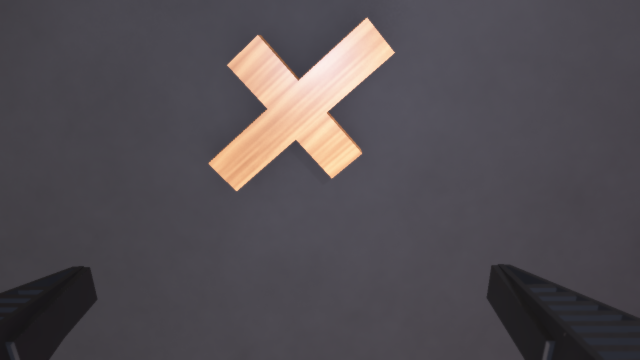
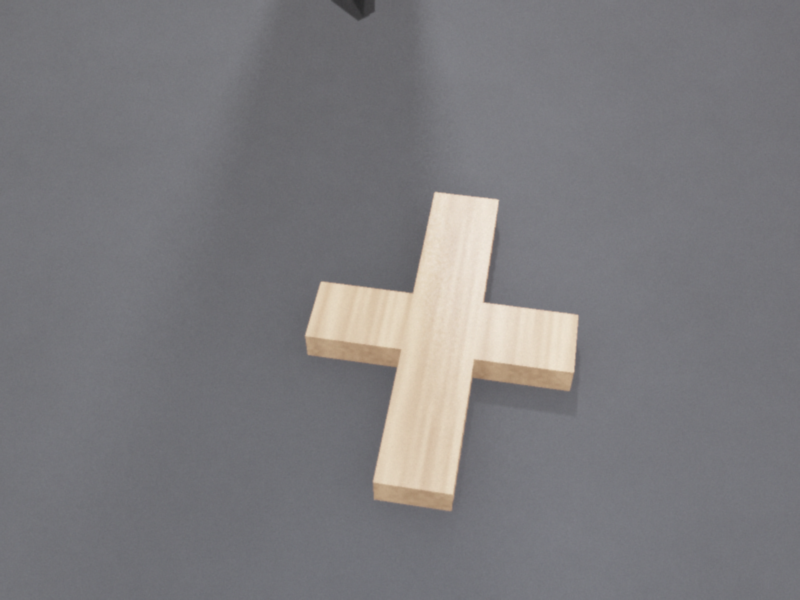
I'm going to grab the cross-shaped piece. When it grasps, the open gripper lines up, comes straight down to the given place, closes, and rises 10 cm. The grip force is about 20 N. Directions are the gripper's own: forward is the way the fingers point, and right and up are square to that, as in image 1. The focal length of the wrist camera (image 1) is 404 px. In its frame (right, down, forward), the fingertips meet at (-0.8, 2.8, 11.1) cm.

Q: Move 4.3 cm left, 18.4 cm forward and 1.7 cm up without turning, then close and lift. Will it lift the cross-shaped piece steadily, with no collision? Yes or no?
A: No

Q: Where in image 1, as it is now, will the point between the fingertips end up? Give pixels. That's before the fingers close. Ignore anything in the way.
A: (248, 108)

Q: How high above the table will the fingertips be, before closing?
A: 0.2 cm

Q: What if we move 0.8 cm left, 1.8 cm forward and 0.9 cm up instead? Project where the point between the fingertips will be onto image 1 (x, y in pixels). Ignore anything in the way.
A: (268, 223)

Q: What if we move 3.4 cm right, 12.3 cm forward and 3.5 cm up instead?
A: (370, 91)
